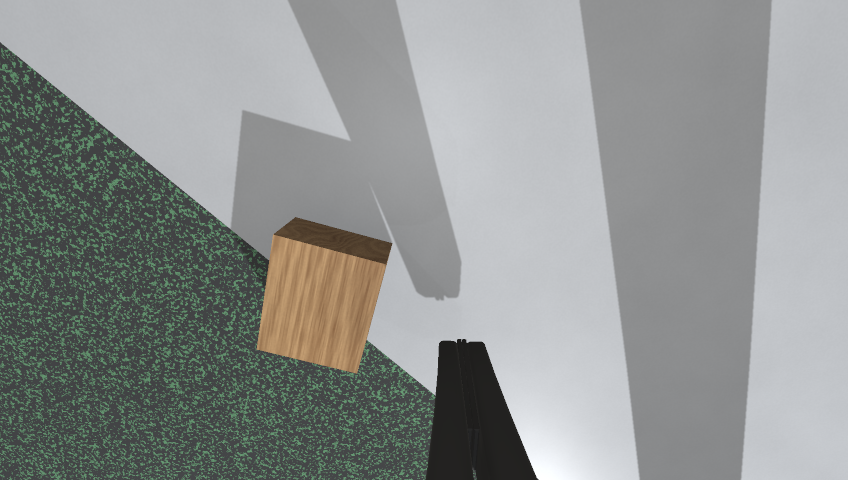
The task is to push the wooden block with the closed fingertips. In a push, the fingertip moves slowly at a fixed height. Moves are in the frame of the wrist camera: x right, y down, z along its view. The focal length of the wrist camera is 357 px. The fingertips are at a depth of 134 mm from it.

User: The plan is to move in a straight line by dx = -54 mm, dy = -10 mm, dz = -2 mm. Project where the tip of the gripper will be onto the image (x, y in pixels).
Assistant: (313, 329)

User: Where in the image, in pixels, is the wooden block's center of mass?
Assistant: (326, 295)

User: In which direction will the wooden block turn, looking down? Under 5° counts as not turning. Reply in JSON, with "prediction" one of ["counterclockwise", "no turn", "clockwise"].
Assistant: {"prediction": "clockwise"}
